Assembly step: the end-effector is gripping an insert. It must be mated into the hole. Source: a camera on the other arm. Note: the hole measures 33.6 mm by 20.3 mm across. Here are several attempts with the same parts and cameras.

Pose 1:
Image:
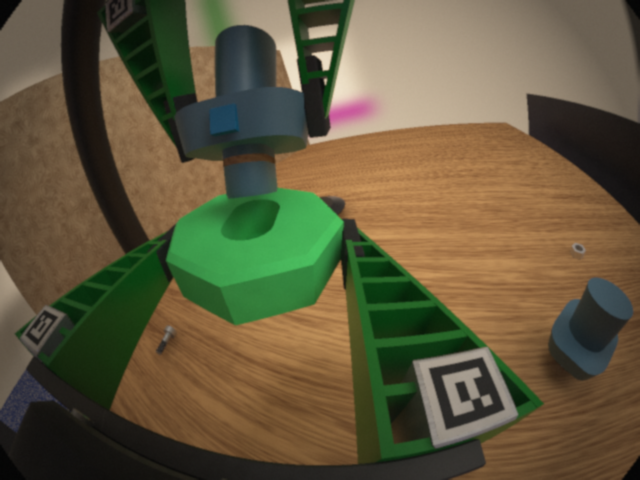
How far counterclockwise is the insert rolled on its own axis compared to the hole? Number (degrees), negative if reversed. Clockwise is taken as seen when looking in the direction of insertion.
1
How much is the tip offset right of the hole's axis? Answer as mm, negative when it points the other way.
2.2
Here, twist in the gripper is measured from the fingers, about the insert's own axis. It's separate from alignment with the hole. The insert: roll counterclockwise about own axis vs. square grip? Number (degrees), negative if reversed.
9
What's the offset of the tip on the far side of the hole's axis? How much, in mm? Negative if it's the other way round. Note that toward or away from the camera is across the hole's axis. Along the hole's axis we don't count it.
2.3
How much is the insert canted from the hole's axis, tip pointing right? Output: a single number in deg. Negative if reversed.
-2
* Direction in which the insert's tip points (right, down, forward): [0.08, 0.97, 0.23]

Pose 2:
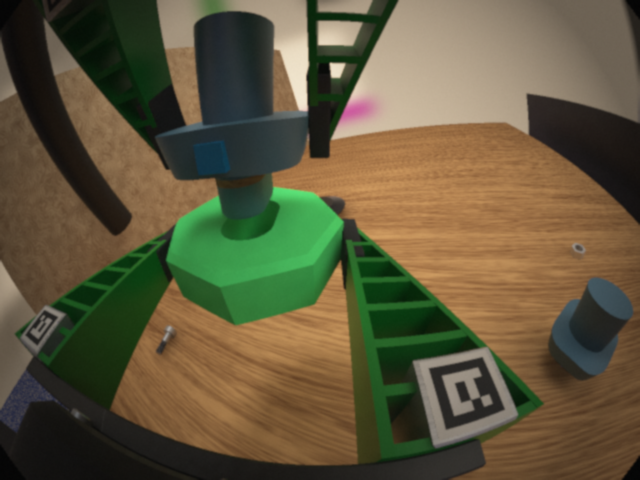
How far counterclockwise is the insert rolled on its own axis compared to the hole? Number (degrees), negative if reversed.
0
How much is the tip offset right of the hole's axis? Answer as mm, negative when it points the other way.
0.0
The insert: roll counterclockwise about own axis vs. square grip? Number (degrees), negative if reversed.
0
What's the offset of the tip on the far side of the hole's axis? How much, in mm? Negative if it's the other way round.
0.0
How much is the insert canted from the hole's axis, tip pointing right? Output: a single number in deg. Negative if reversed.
0
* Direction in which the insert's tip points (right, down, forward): [0.00, 0.84, 0.54]
